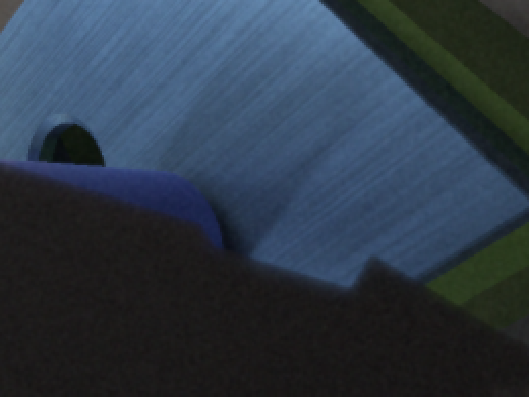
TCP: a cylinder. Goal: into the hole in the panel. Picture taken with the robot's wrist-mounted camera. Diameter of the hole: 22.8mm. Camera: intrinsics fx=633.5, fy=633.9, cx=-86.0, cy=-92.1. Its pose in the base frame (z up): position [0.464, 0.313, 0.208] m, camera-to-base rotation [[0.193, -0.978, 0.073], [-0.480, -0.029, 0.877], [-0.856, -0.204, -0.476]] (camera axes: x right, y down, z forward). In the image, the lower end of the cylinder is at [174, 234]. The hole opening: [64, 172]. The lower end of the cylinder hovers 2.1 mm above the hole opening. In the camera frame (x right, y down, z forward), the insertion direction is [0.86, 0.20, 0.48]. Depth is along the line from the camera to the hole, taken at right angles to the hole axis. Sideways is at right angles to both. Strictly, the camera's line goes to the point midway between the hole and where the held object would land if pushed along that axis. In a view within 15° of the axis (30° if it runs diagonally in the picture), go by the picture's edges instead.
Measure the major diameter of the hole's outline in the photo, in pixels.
104 px
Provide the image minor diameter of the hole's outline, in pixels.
67 px
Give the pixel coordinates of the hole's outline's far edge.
[32, 174]
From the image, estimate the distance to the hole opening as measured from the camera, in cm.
16.7 cm
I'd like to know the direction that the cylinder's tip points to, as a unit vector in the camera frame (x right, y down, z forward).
[0.84, 0.25, 0.49]
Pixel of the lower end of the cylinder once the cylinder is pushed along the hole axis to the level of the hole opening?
[181, 234]
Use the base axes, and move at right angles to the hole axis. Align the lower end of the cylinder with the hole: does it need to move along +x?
no
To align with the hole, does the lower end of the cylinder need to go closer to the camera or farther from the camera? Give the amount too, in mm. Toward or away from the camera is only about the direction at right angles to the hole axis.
farther, 30.2 mm
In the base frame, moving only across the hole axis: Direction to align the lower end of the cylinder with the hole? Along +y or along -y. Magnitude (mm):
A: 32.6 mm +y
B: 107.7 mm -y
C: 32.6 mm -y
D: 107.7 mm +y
A
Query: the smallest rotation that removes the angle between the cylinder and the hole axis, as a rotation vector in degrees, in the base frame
[-1, -3, 0]
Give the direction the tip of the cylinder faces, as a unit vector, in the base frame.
[-0.05, 0.02, -1.00]
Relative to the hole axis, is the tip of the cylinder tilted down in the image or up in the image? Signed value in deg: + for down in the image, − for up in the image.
2
